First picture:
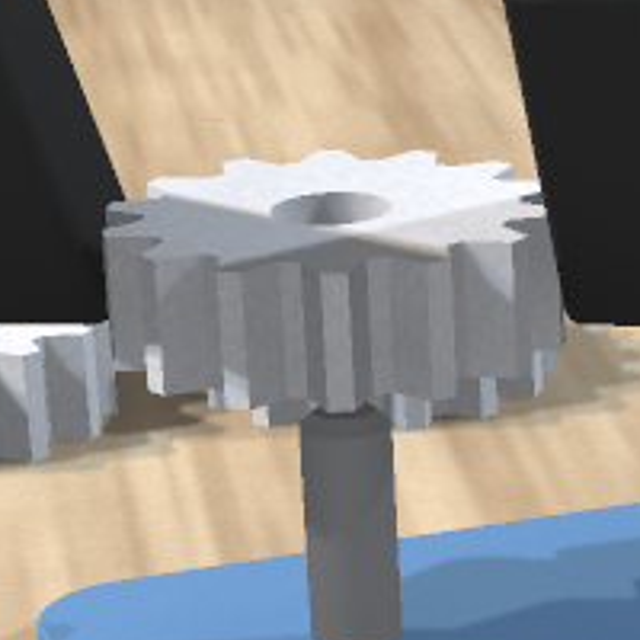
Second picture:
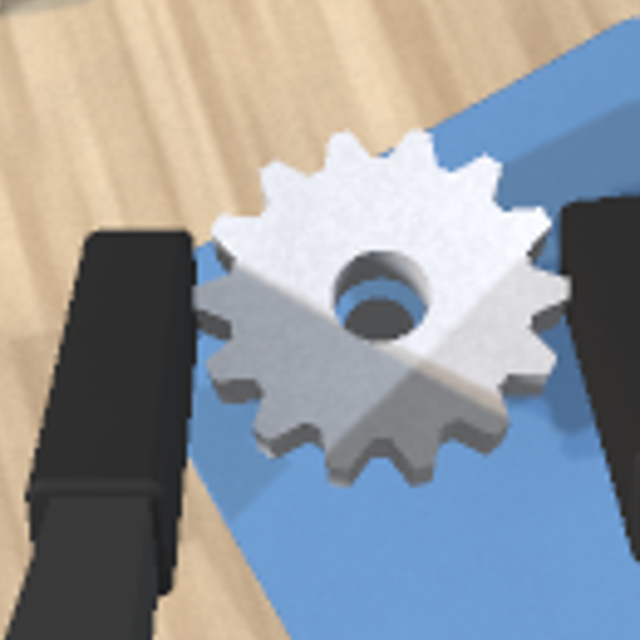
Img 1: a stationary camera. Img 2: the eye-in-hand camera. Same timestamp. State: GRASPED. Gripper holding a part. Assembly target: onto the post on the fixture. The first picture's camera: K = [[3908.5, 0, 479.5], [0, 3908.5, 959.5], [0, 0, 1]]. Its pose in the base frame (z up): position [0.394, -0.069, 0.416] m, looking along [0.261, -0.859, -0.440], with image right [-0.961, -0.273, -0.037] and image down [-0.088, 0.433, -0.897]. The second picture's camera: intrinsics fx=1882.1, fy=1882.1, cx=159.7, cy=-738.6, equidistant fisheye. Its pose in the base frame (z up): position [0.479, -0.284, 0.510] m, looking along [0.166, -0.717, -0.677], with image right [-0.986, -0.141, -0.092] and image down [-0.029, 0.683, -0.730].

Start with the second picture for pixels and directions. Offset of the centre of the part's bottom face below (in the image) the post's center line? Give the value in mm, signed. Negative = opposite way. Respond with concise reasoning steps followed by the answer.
Lower end at [380, 322], post at [378, 327]
Gap along the axis ≈ 5.6 mm
Pushed straight on, it lands at [379, 336]
Its miss has a component of 9.1 px toward the bottom of the picture
Scale that way ≈ 9.61 px/mm
Offset = 9.1 / 9.61 = 0.9 mm
Answer: 0.9
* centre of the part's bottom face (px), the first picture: [338, 340]
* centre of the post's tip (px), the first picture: [344, 409]
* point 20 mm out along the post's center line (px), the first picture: [329, 141]
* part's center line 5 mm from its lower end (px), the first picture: [335, 273]
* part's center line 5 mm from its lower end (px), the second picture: [380, 309]
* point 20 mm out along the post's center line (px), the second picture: [380, 272]
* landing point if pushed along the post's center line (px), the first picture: [342, 414]
